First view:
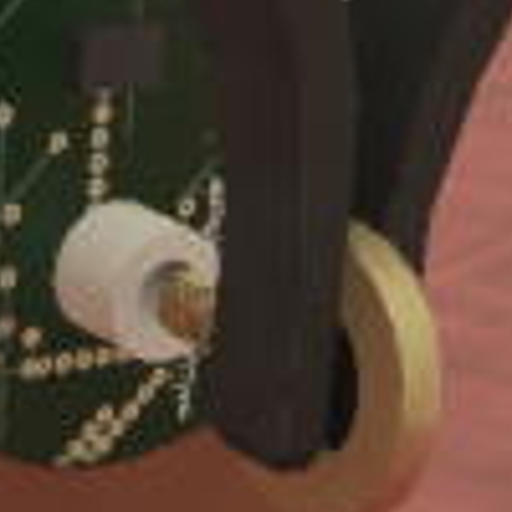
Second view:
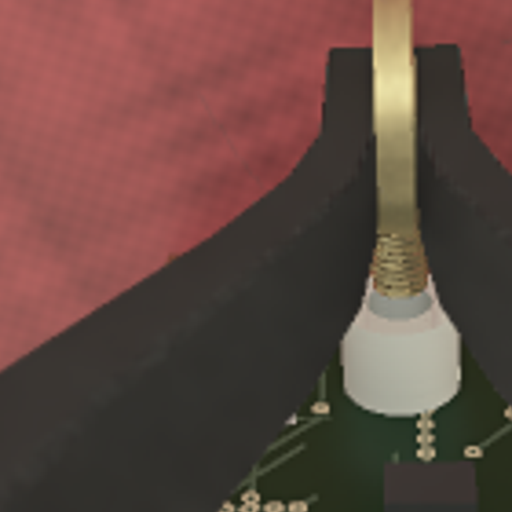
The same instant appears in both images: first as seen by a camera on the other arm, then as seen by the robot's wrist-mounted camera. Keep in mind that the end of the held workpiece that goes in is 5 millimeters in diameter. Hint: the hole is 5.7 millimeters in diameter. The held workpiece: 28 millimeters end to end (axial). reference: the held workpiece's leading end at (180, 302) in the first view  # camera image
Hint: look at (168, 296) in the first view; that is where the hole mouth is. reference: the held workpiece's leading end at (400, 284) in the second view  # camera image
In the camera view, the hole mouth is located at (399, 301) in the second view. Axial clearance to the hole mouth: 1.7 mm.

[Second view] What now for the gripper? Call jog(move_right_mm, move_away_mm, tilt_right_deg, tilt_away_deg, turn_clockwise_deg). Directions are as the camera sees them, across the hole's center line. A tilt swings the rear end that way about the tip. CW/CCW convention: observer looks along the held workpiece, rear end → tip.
jog(-0.1, 0.0, 0, 0, 0)
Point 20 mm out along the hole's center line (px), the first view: (331, 379)
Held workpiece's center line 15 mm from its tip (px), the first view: (302, 364)
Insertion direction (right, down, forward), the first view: [-0.49, -0.43, 0.76]
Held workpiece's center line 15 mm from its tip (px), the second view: (396, 126)
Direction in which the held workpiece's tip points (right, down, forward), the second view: [0.03, 0.93, 0.38]
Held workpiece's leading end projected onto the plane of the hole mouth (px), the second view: (400, 301)
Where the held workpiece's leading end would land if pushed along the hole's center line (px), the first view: (167, 296)
